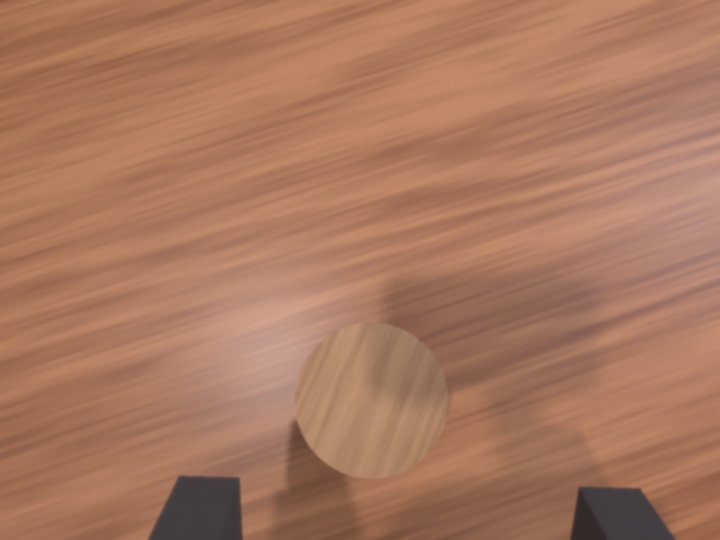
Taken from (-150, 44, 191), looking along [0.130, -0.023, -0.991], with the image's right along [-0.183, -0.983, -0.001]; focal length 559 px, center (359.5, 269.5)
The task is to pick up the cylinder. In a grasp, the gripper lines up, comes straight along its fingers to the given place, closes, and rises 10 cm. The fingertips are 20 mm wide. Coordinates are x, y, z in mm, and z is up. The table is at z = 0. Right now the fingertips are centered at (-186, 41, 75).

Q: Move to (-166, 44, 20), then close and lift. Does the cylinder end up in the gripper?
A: Yes.

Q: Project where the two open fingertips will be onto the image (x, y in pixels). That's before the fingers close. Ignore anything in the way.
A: (261, 394) and (478, 400)

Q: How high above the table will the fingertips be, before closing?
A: 20 mm
